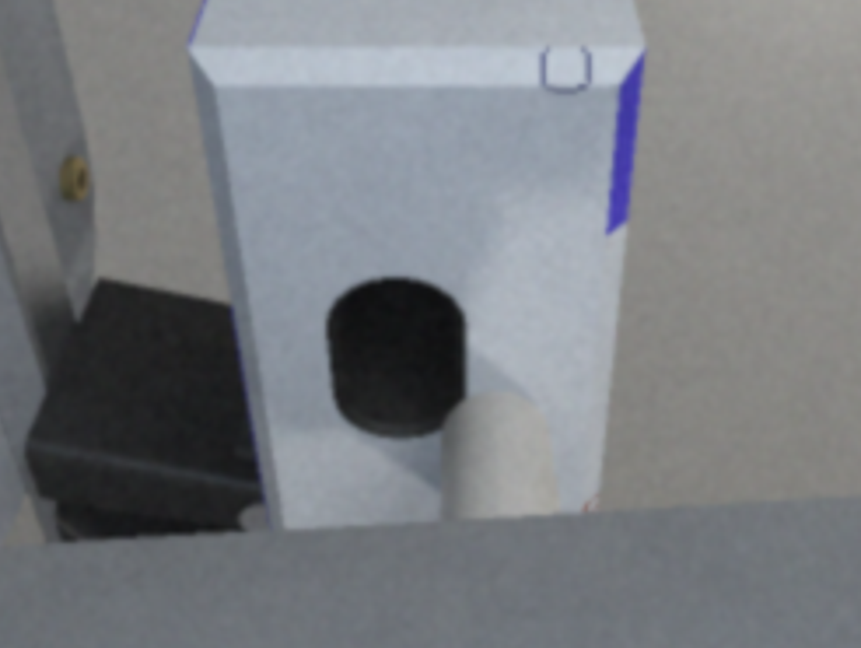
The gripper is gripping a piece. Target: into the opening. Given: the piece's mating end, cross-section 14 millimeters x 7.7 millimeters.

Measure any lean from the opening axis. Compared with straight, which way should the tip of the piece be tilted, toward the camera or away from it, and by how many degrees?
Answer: Toward the camera, 16°
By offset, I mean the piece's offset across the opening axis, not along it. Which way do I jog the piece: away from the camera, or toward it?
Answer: toward
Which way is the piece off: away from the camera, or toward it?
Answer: away
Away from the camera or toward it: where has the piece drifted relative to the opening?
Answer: Away from it
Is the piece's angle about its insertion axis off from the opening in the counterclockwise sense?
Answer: Yes.
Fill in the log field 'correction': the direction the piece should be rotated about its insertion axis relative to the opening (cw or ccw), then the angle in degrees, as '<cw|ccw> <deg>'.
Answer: cw 3
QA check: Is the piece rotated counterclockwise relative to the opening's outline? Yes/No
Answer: Yes
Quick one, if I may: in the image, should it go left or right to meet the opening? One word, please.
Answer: left
